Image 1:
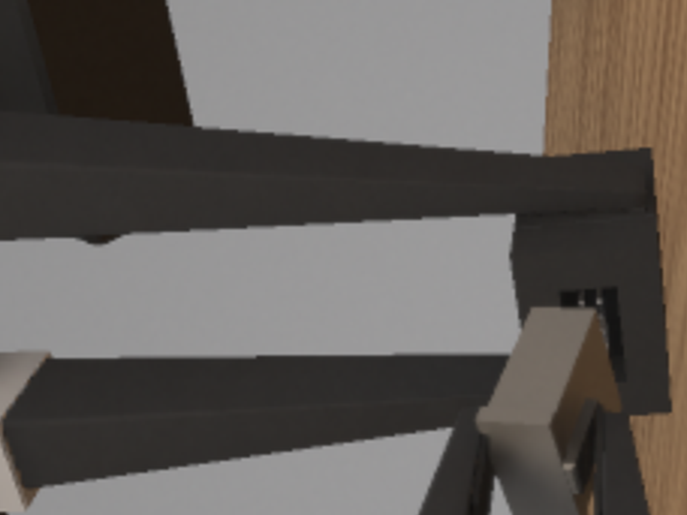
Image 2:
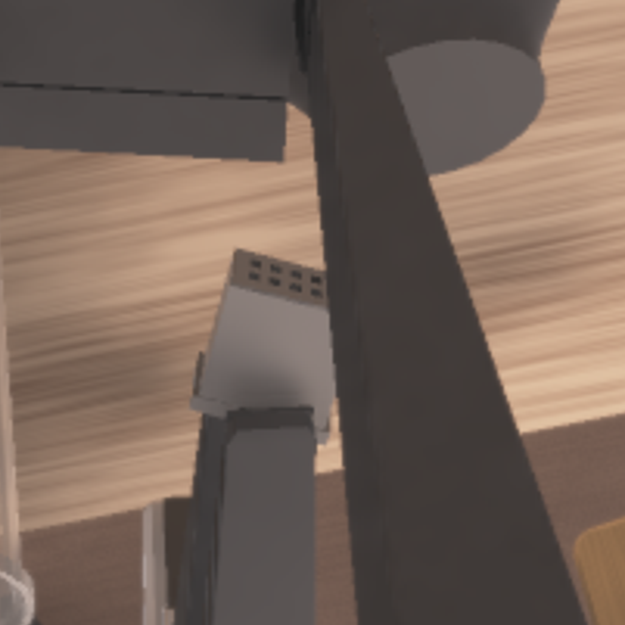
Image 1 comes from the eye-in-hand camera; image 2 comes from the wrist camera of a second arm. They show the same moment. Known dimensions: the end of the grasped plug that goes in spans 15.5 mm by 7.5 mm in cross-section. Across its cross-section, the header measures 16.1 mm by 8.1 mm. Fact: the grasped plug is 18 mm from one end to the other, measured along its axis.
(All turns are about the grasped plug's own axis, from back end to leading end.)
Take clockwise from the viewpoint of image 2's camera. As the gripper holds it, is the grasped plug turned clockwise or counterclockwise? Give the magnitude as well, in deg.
14 degrees clockwise
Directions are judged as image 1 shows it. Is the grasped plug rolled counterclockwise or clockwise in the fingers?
Counterclockwise
